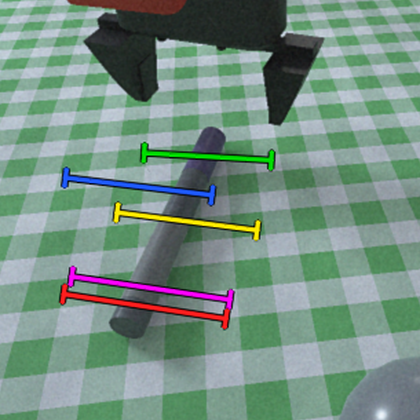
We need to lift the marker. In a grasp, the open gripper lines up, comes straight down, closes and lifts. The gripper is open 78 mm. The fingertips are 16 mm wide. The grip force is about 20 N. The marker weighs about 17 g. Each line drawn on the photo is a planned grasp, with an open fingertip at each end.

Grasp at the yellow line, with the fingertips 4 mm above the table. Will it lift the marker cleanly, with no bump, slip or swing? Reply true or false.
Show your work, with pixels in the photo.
Open fingertips: [117, 212] and [257, 230]
Way in: clear.
The fingers overlap it by 12 mm from their tips.
Width at the pads: 15 mm
Once gripped, the pads press on it head-on.
Weight: about 17 g
Center of mass: [178, 215], 0 mm horizontally from the middle of where it's gripped
The pads can hold that.
Answer: true
